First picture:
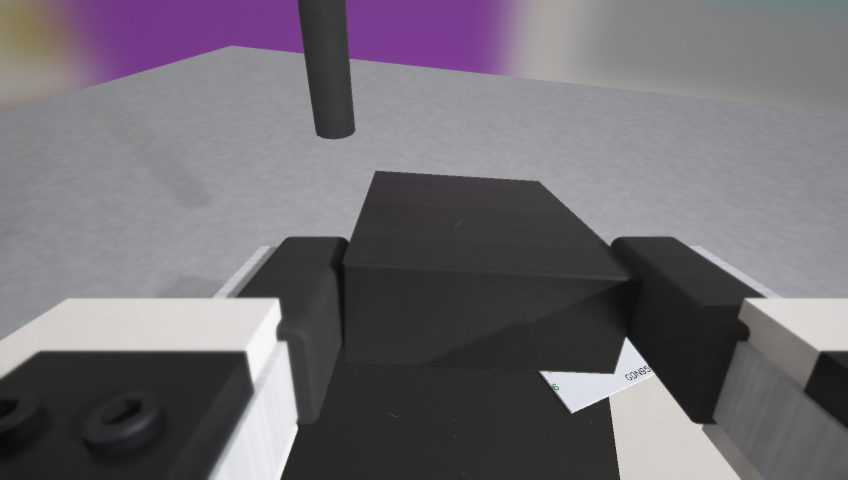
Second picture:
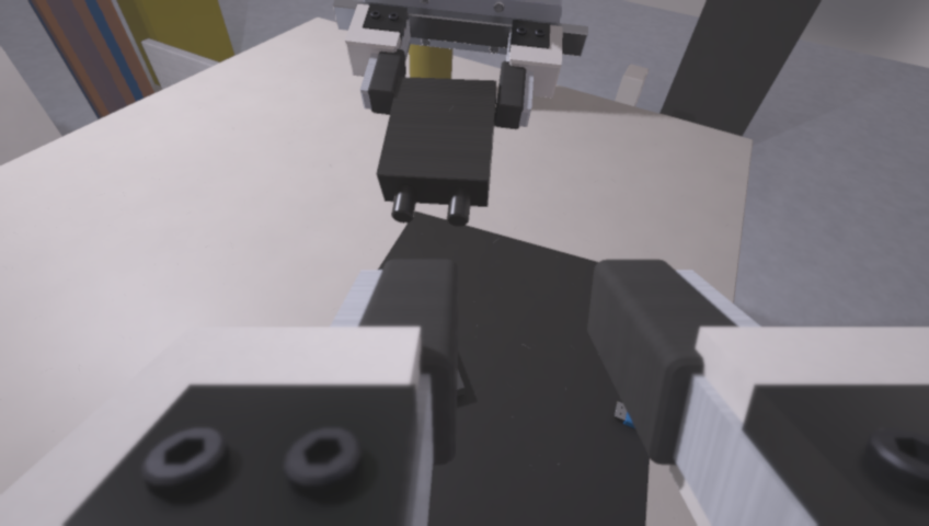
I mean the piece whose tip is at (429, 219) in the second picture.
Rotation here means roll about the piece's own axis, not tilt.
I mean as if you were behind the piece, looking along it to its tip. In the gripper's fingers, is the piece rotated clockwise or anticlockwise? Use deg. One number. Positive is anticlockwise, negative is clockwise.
-4
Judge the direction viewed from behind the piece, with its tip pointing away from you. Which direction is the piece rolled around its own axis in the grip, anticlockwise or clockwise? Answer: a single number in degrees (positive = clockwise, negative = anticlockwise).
4
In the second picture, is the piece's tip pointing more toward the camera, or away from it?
Toward
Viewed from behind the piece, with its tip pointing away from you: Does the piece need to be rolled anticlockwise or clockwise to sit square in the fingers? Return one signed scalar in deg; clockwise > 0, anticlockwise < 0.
-4
